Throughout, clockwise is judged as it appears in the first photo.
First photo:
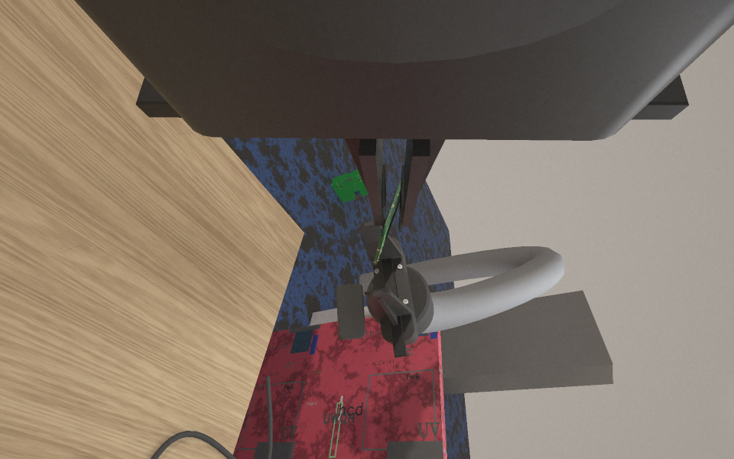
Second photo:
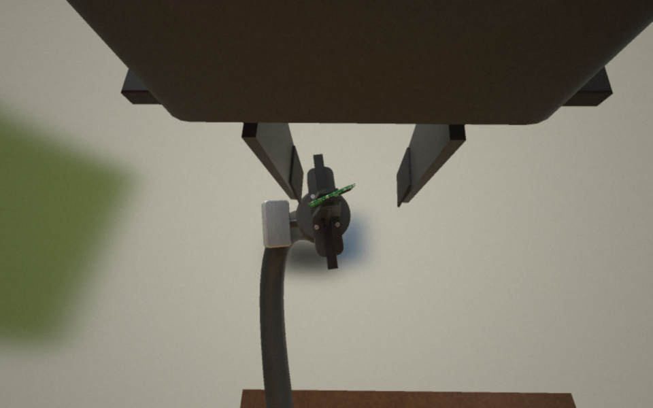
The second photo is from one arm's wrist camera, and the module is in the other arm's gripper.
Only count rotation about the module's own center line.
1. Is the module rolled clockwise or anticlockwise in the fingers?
Clockwise
